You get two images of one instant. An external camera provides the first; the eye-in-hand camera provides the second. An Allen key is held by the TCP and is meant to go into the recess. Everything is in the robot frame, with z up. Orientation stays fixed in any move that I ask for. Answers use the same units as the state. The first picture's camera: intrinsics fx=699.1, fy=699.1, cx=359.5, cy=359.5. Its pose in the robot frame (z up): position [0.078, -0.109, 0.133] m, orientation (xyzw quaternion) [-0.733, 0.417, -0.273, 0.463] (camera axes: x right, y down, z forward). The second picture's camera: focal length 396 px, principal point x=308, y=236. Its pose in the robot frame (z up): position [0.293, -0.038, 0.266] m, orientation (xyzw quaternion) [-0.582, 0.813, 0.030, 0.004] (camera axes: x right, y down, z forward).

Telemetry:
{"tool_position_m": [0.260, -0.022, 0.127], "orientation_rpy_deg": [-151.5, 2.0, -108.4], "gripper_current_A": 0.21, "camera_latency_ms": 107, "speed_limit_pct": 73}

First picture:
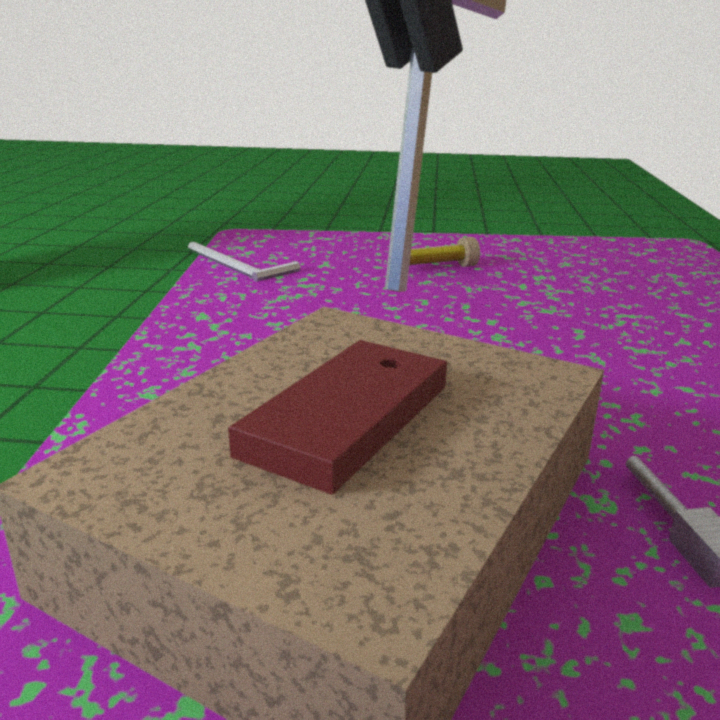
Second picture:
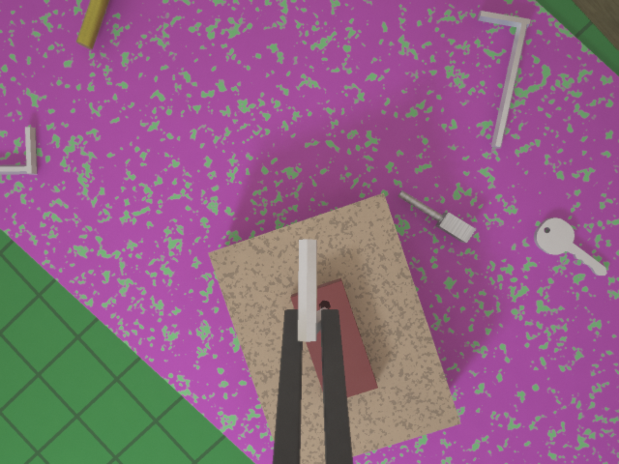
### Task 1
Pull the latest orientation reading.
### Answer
[-151.5, 2.0, -108.4]
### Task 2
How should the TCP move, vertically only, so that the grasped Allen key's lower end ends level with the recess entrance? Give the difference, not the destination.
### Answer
[0.000, 0.000, -0.023]
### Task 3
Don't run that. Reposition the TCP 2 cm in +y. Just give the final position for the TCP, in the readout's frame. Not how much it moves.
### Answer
[0.260, -0.002, 0.127]
